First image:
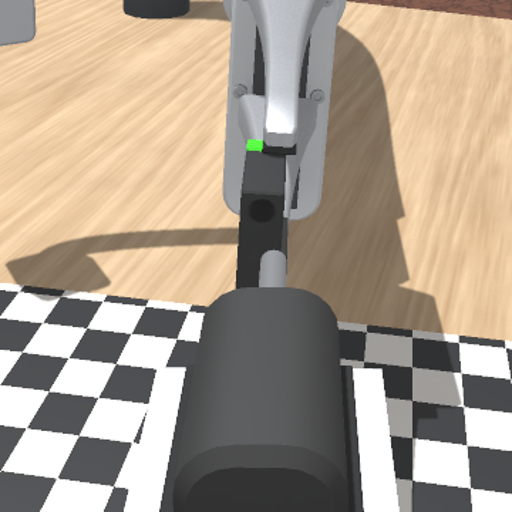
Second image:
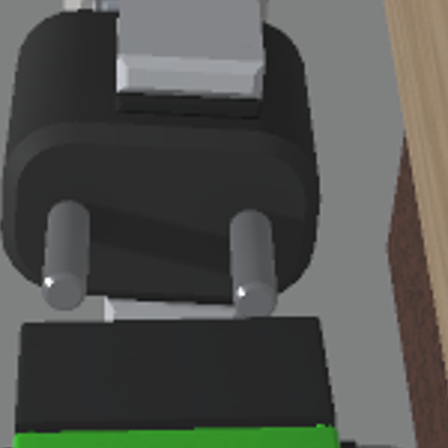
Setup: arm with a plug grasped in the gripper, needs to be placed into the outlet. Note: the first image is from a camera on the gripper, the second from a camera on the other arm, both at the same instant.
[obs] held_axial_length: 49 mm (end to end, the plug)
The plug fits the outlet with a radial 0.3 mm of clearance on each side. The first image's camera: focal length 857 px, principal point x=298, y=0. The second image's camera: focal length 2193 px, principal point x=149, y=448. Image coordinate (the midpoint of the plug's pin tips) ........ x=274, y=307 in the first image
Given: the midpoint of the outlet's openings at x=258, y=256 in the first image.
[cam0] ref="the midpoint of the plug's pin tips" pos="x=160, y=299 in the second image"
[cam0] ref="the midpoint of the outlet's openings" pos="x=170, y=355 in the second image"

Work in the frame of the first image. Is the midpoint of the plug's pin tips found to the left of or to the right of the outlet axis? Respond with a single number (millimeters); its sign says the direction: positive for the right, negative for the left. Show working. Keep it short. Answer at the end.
Tip at x=274, y=307, outlet at x=258, y=256
Gap along the axis ≈ 16.2 mm
Pushed straight in, it lands at x=276, y=254
Its miss has a component of 17.3 px to the right
Scale that way ≈ 5.26 px/mm
Offset = 17.3 / 5.26 = 3.3 mm
Answer: 3.3

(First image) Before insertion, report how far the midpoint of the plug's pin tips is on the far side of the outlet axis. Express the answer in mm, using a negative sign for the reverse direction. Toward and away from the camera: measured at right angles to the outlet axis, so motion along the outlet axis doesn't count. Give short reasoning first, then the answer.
The first image: tip at x=274, y=307, outlet at x=258, y=256
The second image: tip at x=160, y=299, outlet at x=170, y=355
Let g be the gap along the axis, d the offset away from the first image's camera, and s the offset to the right in the first image
s ≈ 3.3 mm
In the first image it looks 8.2 mm out along the axis: 0.54 g + 0.84 d - 0.02 s = 8.2
In the second image it looks -0.8 mm across the axis (right is positive): 1.0 d - 0.05 s = -0.8
Solving: g = 16.3 mm, d = -0.6 mm
Answer: -0.6

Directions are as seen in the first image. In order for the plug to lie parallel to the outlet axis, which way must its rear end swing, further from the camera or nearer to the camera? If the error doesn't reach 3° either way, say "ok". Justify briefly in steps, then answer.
If it were straight, the plug would be seen about 36° from end-on
It's seen about 37° from end-on
Its rear end leans 37 - 36 = 1° further from the camera, so its tip points nearer to the camera
Answer: ok

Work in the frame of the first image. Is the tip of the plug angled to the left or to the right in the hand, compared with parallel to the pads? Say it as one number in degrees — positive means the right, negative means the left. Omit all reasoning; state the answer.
0

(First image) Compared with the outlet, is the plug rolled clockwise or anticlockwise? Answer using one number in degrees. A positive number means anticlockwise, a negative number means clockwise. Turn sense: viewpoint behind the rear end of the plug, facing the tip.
4

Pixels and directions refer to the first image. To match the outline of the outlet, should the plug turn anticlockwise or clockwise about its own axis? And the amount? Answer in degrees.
4° clockwise

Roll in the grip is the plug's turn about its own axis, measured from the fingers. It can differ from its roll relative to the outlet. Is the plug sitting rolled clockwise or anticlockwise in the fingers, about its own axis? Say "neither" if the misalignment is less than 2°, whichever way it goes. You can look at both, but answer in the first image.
neither
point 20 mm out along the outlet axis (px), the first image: x=254, y=323
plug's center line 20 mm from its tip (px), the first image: x=269, y=392
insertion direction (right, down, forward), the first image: [0.00, -0.28, 0.96]
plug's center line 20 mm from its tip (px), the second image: x=159, y=204
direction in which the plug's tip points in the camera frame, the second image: [0.00, 0.56, -0.83]
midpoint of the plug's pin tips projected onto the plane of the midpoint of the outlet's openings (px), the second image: x=163, y=386
